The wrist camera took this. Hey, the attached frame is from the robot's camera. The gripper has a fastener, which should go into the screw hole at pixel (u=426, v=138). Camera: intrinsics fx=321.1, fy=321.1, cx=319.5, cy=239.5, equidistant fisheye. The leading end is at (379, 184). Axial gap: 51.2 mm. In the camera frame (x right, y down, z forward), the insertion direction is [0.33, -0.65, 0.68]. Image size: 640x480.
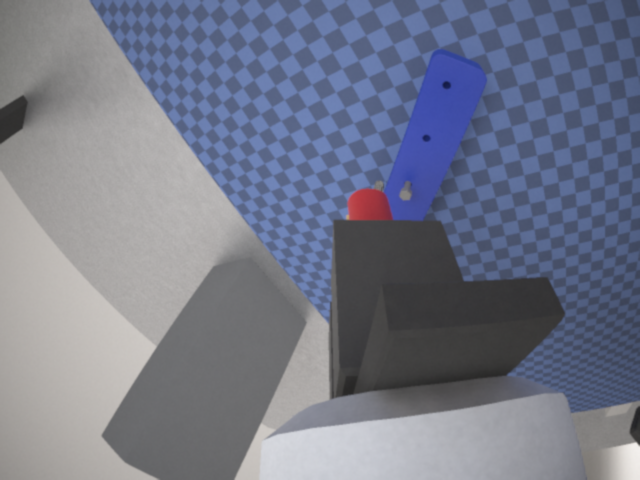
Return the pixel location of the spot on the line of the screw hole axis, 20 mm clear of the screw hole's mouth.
(424, 155)

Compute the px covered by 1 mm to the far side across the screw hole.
1.7

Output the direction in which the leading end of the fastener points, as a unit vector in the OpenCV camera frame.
[0.28, -0.67, 0.69]

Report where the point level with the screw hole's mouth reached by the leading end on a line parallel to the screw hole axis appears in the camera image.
(396, 135)

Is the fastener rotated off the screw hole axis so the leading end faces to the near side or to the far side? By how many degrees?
Hard to tell from this view: somewhere between 12° to the near side and 40° to the far side. A closer look or another angle would help.

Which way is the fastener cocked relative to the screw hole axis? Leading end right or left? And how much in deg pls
Hard to tell from this view: somewhere between 25° left and 22° right. A closer look or another angle would help.

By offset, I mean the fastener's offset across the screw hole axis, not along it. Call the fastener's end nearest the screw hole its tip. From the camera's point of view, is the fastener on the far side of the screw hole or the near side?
The far side
